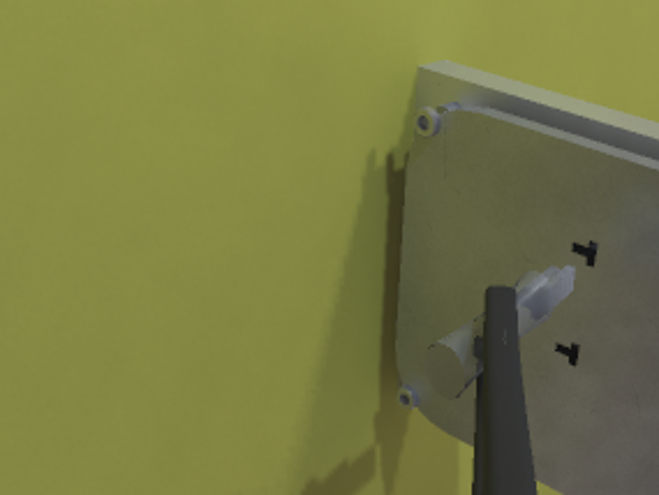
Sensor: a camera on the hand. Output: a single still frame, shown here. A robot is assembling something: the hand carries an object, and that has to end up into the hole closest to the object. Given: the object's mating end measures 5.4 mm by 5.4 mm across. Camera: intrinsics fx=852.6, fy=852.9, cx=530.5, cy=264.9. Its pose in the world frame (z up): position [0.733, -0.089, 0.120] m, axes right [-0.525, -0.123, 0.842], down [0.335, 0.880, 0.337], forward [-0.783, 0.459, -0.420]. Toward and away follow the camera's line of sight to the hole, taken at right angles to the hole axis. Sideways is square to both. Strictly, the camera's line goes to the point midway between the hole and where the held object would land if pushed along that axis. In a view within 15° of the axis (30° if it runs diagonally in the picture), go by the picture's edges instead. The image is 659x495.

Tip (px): [562, 274]
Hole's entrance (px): [584, 251]
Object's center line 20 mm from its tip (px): [505, 321]
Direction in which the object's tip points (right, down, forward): [0.54, -0.42, 0.73]
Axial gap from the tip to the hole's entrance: 12 mm
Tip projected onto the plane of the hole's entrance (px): [591, 254]
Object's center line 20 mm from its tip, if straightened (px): [507, 313]
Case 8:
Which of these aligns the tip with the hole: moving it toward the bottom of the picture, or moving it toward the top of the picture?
Up
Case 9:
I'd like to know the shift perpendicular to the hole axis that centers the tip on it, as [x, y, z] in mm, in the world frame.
[0.0, 0.0, -1.9]
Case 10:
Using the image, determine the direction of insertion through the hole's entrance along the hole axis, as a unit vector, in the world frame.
[-1.00, 0.00, 0.00]
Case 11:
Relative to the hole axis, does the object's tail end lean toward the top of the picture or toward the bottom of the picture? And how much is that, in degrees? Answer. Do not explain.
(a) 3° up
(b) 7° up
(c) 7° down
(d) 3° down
d
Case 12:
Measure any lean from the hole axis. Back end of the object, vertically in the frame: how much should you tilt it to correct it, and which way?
3°, up
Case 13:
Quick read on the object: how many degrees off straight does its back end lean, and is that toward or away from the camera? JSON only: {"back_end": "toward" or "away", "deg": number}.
{"back_end": "away", "deg": 5}
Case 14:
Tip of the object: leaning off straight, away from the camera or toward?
Toward
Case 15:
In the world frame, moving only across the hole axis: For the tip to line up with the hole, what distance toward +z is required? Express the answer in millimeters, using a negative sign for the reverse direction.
-2
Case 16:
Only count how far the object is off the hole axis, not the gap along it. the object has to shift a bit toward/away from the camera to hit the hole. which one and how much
away, 1 mm
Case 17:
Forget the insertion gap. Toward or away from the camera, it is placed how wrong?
Too much toward the camera
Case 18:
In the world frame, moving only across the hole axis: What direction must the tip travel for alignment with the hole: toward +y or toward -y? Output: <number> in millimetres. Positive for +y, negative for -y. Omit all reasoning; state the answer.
0
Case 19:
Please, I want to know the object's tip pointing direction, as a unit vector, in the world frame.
[-1.00, -0.10, 0.01]
